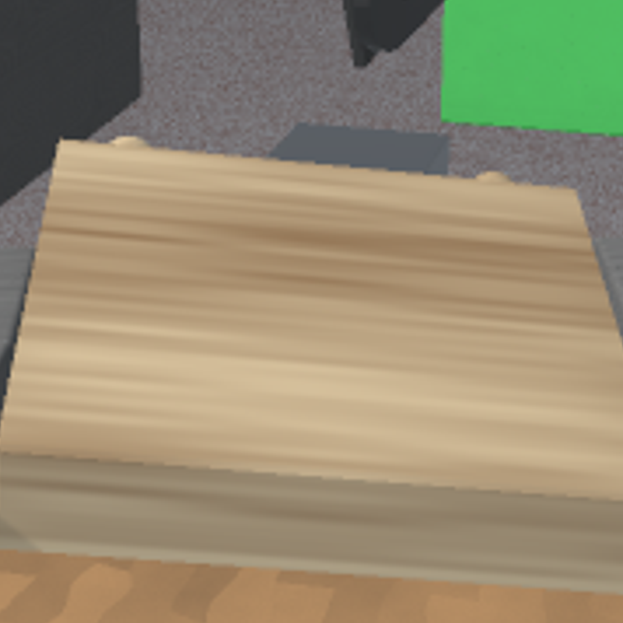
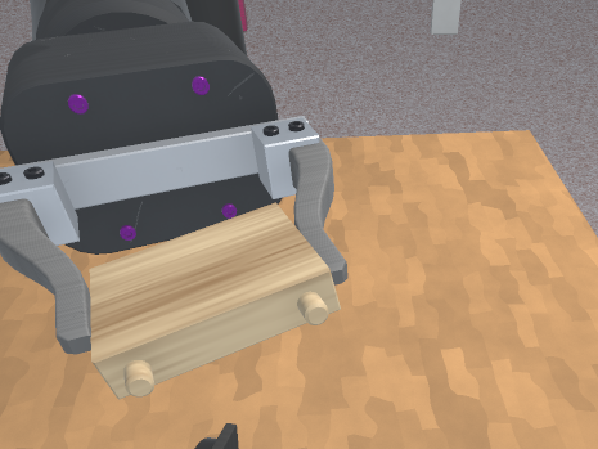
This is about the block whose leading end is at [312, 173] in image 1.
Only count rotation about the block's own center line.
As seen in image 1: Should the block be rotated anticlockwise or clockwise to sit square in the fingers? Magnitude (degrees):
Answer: 7° anticlockwise

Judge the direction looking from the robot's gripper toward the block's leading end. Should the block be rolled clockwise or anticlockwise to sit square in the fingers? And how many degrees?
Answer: 7° anticlockwise

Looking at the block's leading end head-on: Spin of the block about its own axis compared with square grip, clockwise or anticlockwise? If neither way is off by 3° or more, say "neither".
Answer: anticlockwise
